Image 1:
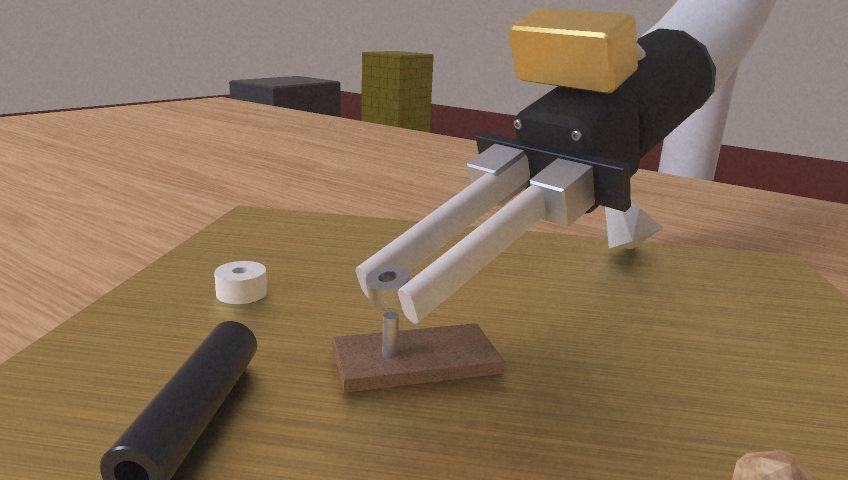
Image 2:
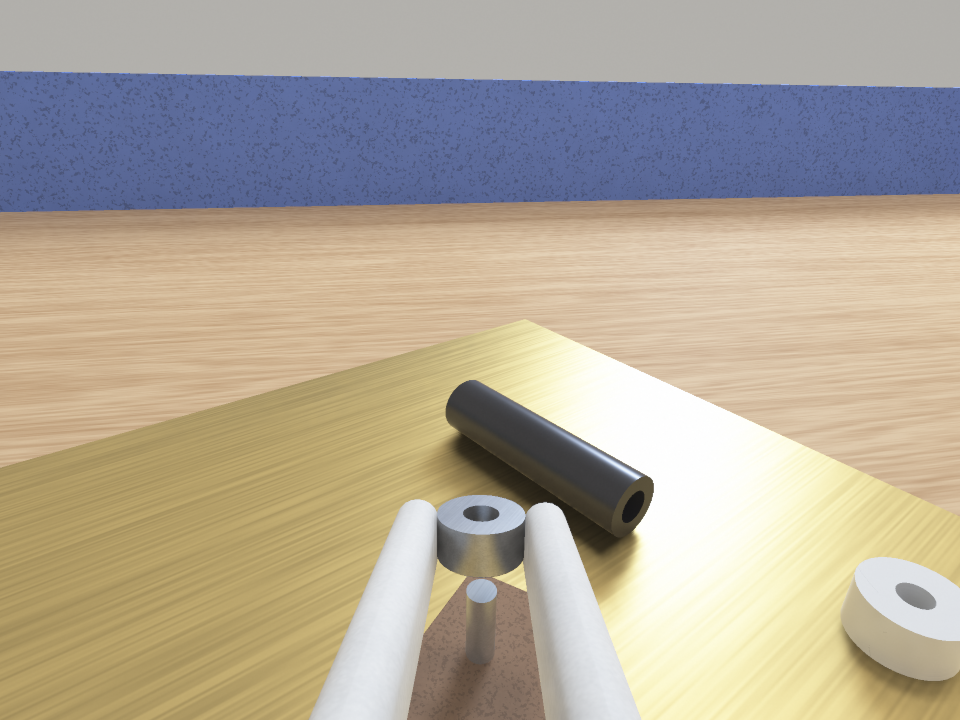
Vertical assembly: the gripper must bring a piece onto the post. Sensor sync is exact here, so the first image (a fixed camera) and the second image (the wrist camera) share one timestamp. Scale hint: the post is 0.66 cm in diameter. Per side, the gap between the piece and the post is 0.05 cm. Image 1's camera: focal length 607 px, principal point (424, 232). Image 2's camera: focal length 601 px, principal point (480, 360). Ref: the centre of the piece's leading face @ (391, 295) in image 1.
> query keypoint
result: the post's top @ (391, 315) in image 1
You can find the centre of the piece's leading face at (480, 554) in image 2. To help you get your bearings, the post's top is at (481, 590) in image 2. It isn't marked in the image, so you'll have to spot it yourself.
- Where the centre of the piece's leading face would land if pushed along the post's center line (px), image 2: (479, 588)
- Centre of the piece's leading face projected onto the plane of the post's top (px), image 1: (390, 316)
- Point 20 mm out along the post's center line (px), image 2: (483, 517)
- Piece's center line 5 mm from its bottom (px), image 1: (389, 285)
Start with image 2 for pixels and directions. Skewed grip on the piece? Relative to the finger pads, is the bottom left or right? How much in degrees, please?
0°
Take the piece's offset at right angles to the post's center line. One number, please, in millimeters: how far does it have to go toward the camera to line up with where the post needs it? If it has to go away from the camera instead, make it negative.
+0.6 mm
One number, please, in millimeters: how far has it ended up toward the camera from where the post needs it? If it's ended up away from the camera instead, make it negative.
-0.6 mm
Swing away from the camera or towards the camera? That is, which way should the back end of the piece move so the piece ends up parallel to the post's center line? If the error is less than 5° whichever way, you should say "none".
Towards
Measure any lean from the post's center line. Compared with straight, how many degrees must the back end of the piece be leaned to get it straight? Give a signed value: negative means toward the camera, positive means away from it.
-14°
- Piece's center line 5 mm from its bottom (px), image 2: (480, 532)
